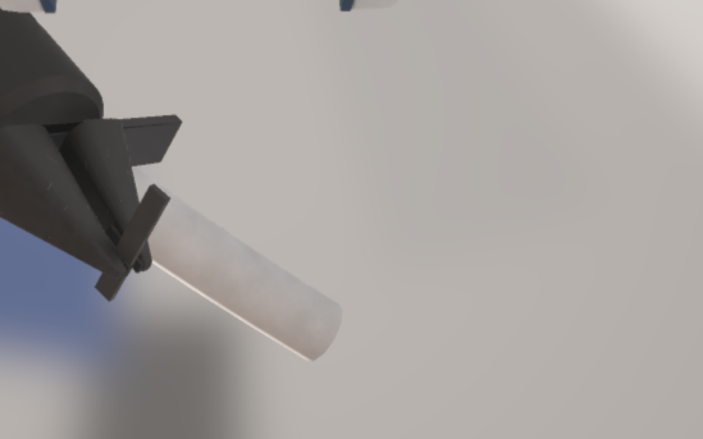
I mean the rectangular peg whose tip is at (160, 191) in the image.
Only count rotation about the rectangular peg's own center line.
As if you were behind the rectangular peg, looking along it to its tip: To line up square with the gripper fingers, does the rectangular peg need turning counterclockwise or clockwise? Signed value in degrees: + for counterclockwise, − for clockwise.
13
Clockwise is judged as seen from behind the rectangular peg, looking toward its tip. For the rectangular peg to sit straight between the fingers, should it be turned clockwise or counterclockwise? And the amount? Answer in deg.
counterclockwise, 13°
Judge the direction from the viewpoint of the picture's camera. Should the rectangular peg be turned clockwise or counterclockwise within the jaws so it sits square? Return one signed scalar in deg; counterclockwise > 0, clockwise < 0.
-13
